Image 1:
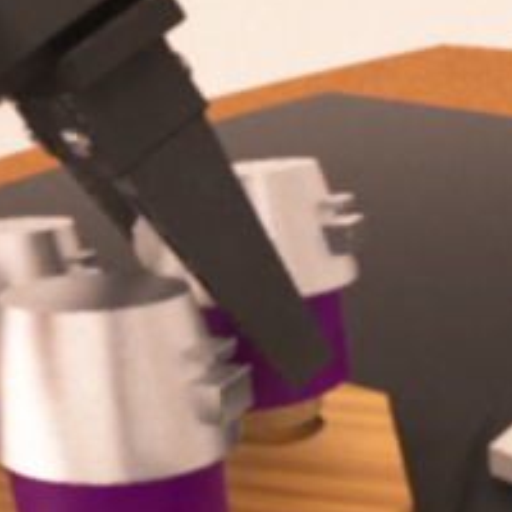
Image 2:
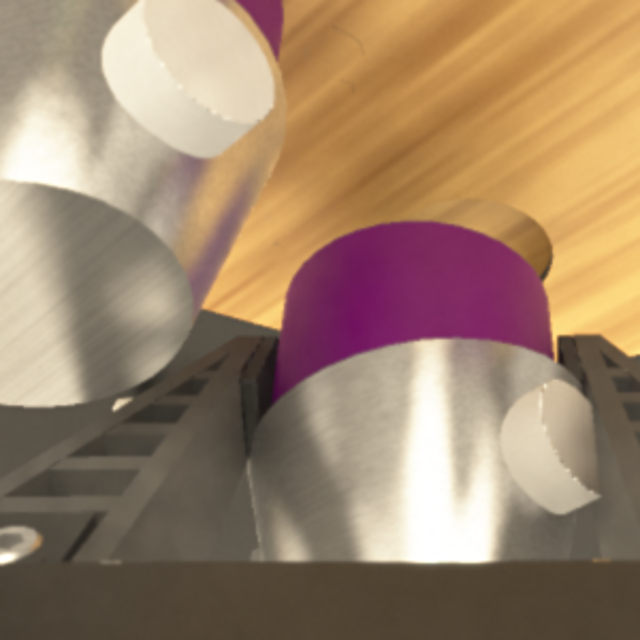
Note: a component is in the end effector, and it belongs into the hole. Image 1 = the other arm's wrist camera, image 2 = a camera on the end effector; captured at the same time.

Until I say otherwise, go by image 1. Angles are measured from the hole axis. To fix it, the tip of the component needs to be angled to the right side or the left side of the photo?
It needs to be angled to the left side.

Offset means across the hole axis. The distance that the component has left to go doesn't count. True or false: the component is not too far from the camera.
True
